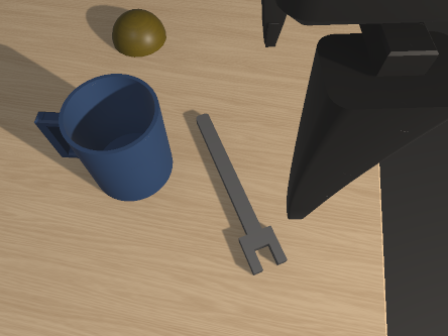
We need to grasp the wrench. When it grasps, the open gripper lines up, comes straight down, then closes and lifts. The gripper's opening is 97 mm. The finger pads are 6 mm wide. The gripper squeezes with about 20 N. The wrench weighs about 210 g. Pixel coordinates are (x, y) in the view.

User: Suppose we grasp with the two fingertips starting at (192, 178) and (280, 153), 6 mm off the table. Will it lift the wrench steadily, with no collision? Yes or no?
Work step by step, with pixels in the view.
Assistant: Way in: clear.
The fingers overlap it by 3 mm from their tips.
Width at the pads: 14 mm
Once gripped, the pads press on it head-on.
Weight: about 210 g
Center of mass: (235, 190), 25 mm horizontally from the middle of where it's gripped
The pads can hold that.
Answer: Yes
